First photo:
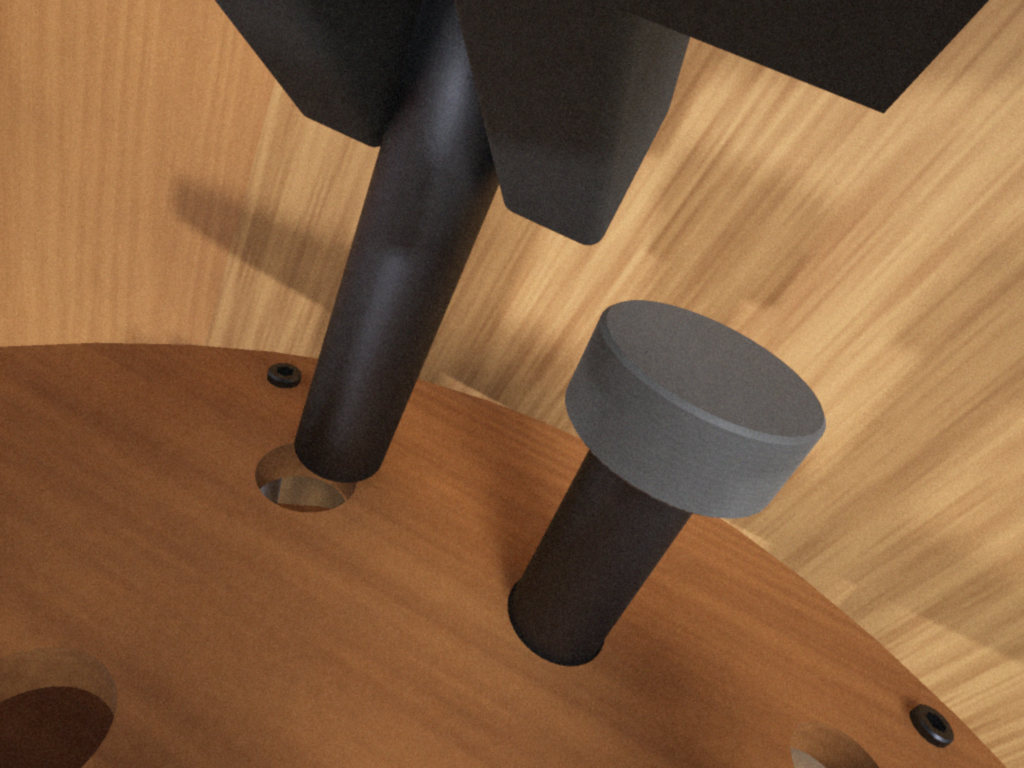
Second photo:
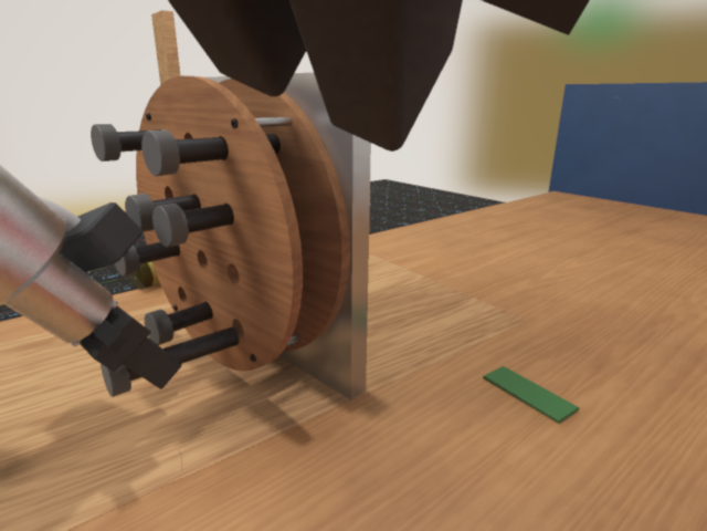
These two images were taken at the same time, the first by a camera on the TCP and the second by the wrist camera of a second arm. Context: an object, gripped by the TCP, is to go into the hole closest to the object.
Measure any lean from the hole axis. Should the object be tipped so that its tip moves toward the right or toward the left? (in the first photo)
Its tip should move toward the right.
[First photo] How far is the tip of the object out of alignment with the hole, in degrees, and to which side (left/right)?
4 degrees, left
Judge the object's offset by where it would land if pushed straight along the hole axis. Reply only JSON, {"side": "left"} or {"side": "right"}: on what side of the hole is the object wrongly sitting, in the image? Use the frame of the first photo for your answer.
{"side": "right"}
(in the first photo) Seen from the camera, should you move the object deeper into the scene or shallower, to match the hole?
Shallower
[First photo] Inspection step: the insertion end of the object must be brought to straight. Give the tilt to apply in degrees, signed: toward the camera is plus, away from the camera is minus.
3°
